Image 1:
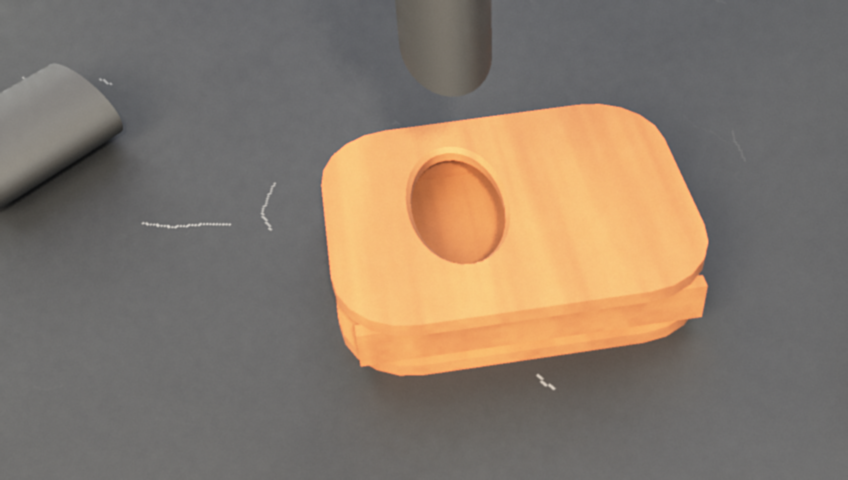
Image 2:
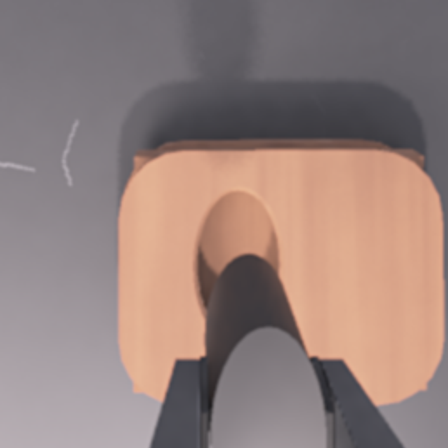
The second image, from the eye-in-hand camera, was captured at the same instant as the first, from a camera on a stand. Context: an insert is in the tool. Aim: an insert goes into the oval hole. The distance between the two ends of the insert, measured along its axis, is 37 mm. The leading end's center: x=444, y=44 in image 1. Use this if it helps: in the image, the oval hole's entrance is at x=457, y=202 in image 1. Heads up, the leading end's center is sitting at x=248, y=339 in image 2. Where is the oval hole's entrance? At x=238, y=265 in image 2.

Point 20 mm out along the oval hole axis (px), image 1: x=453, y=130
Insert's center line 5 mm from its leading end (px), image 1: x=443, y=21
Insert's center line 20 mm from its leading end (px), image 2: x=258, y=387
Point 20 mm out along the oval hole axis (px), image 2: x=245, y=294
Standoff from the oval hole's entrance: 42 mm
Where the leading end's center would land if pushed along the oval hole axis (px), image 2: x=235, y=270
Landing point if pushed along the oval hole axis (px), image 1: x=453, y=205
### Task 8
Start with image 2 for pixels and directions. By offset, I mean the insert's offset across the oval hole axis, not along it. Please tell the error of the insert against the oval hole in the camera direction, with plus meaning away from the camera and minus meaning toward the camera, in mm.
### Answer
+1 mm
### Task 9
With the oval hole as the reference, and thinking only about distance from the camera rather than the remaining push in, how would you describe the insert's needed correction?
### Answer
Closer to the camera
